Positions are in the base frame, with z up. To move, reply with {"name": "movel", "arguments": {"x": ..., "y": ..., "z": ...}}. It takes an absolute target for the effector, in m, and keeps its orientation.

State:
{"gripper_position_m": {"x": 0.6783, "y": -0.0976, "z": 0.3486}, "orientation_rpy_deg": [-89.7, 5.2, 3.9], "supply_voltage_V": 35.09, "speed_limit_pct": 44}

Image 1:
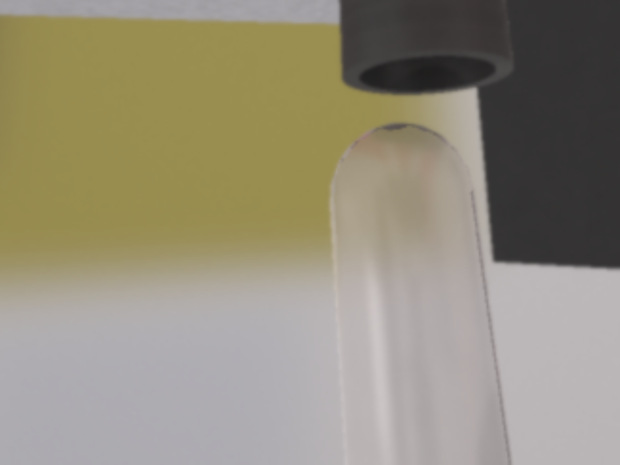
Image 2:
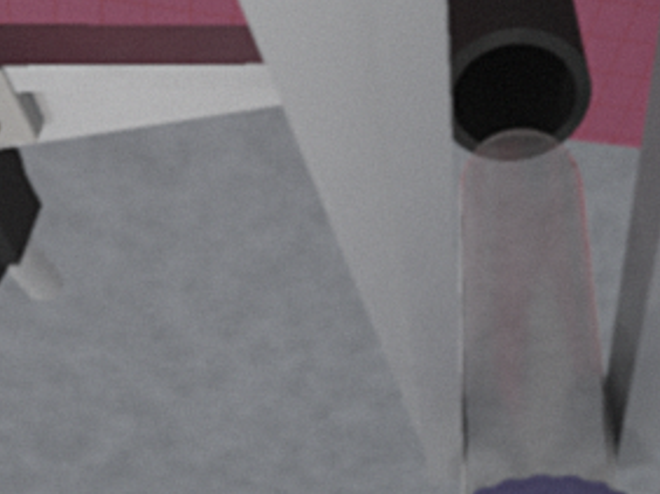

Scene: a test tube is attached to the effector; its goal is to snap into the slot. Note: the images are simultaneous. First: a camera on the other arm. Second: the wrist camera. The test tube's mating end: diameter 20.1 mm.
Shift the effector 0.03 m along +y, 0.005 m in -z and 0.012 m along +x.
{"name": "movel", "arguments": {"x": 0.6903, "y": -0.0676, "z": 0.3436}}
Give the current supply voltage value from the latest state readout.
35.09 V
